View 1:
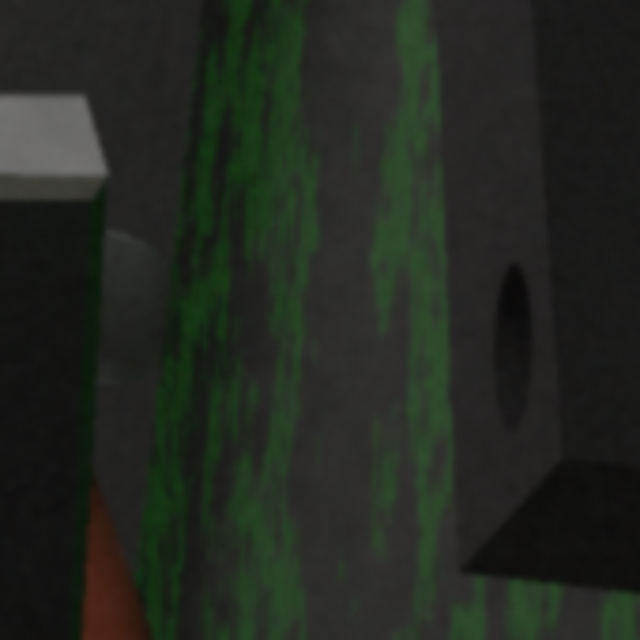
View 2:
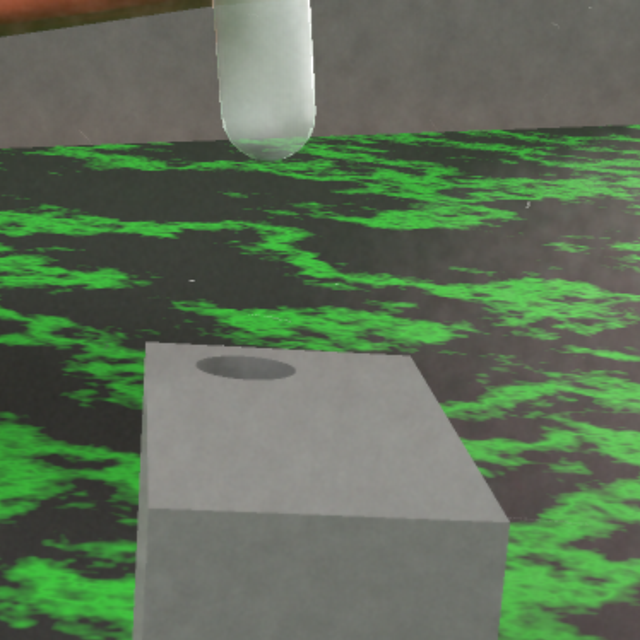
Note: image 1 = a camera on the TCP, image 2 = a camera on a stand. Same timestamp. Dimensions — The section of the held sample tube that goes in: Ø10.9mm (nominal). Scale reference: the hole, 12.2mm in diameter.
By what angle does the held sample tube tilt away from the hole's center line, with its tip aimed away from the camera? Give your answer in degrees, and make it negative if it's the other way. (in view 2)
6
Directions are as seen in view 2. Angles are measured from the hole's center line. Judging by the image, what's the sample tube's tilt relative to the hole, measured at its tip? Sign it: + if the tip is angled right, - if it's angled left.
7°
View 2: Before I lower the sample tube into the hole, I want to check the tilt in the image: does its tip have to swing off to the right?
No
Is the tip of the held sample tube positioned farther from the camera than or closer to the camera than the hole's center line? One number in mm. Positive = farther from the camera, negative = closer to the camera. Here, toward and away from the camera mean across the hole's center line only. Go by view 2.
0.8
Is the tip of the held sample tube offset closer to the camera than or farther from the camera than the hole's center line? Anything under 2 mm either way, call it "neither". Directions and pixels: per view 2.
neither
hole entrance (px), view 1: (512, 347)
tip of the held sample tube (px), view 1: (178, 325)
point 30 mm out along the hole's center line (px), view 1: (115, 301)
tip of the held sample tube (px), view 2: (271, 159)
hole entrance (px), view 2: (245, 367)
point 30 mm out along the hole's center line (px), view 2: (261, 115)
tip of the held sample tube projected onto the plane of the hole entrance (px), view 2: (258, 366)
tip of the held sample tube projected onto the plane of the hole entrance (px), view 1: (508, 363)
